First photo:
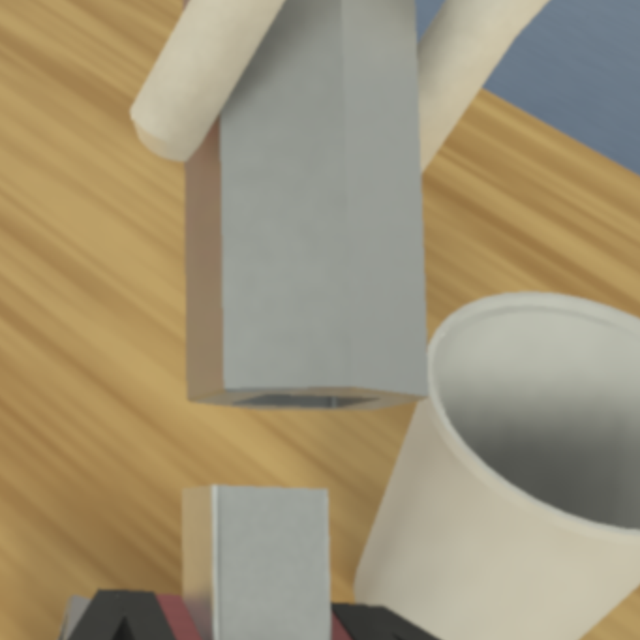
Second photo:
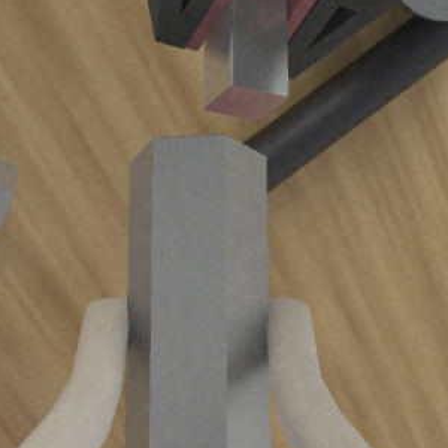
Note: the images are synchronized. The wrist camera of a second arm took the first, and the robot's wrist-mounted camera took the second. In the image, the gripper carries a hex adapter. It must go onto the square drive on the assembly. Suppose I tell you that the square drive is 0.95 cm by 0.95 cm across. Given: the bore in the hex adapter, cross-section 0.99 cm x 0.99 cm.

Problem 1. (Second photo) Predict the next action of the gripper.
Twist the hex adapter 2.2° clockwise, as seen from its rear end. Shift the hex adapter 7 mm right and 1 mm toward the camera. Then push it straight on.
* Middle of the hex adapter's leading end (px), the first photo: (303, 401)
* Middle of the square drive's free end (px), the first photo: (252, 489)
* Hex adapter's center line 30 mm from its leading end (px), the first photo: (296, 68)
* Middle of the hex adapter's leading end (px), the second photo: (197, 157)
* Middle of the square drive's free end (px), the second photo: (245, 103)
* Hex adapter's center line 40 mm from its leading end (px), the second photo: (196, 433)
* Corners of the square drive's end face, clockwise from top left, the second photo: (202, 110), (231, 84), (290, 97), (258, 121)
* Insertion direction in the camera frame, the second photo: [0.00, -0.98, 0.21]
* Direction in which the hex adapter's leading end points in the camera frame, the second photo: [0.00, -0.98, 0.21]
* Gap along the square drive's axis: 8 mm
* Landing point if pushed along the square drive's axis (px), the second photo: (197, 107)
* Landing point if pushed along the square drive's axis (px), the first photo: (305, 493)

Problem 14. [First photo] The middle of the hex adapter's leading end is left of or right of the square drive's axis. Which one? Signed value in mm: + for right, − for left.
4

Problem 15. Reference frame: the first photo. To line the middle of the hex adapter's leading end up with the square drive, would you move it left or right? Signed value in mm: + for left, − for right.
4
